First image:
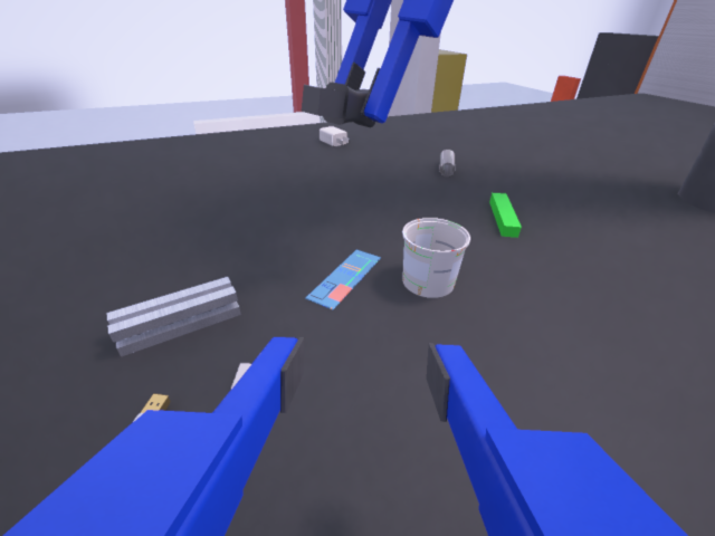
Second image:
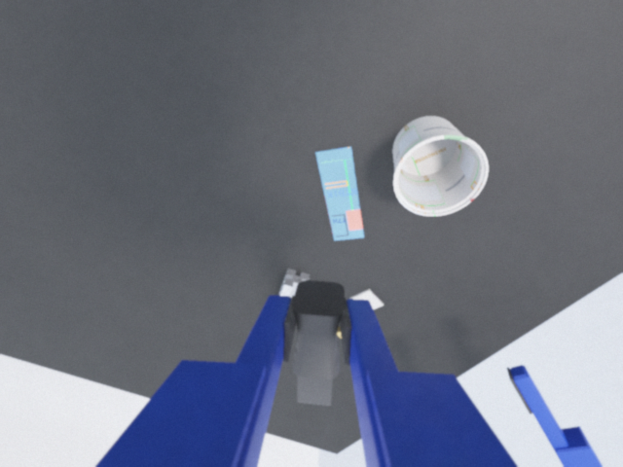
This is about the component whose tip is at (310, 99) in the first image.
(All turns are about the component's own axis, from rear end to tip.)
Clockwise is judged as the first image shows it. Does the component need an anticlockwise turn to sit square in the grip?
No
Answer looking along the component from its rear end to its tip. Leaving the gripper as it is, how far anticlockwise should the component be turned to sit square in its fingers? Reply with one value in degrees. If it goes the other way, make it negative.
+3
